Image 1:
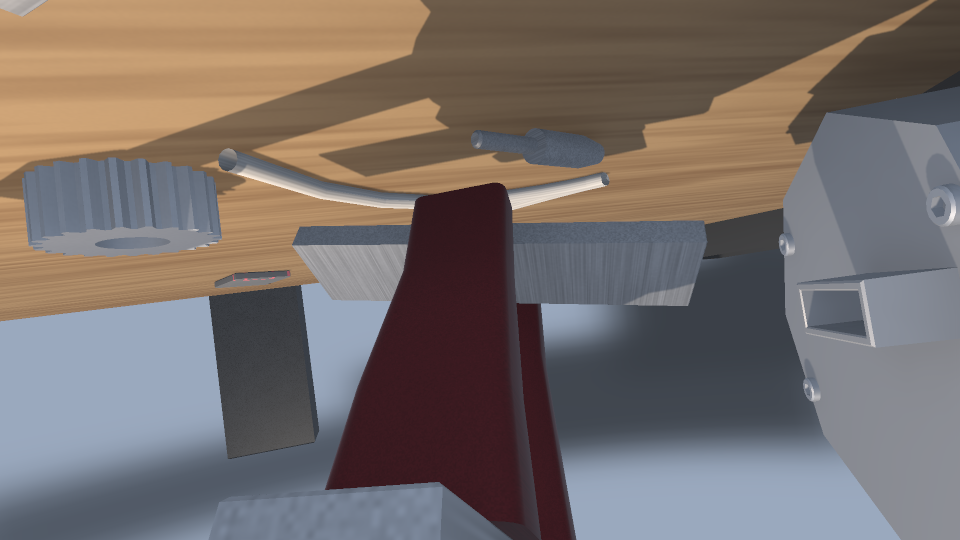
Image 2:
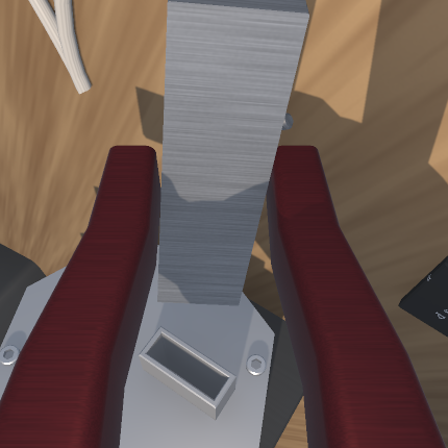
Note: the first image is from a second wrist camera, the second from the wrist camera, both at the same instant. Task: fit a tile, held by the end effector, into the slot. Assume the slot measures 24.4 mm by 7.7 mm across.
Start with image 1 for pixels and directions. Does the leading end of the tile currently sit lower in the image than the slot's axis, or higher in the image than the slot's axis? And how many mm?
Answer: Higher, 12.2 mm
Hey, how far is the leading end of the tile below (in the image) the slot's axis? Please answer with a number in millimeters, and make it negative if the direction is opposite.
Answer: -12.2
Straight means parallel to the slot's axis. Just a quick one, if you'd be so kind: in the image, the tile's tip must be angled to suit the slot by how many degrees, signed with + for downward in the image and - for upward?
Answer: -9.0°
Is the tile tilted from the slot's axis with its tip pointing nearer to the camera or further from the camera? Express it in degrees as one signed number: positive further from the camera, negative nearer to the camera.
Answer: 0.9
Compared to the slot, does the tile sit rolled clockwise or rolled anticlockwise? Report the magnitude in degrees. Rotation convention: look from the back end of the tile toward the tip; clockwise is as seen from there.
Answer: Anticlockwise, 33.7°
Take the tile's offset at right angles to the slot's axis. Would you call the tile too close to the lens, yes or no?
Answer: No
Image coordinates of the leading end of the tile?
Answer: x=695, y=266
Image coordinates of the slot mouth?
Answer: x=828, y=310
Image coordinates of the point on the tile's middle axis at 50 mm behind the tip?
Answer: x=460, y=265
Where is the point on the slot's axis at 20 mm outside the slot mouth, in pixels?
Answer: x=716, y=324
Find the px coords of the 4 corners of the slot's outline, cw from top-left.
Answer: x=799, y=290, x=857, y=290, x=865, y=336, x=806, y=326
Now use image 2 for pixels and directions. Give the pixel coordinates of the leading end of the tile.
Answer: x=198, y=295
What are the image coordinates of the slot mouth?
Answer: x=186, y=364
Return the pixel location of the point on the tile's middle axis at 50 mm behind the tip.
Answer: x=216, y=163
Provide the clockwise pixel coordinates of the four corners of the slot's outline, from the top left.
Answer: x=161, y=332, x=228, y=377, x=213, y=399, x=146, y=353
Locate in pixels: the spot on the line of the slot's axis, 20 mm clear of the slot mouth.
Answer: x=183, y=339
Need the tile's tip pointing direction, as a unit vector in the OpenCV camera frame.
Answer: [-0.10, 0.68, 0.73]
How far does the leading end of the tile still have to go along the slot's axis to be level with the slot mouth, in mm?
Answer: 21.3 mm
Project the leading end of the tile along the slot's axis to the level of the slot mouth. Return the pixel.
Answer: x=199, y=326
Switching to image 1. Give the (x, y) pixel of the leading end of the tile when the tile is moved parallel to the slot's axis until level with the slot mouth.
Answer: x=809, y=249
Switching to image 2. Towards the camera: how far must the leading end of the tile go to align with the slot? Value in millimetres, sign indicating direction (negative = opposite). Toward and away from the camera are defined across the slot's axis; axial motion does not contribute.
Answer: 11.6
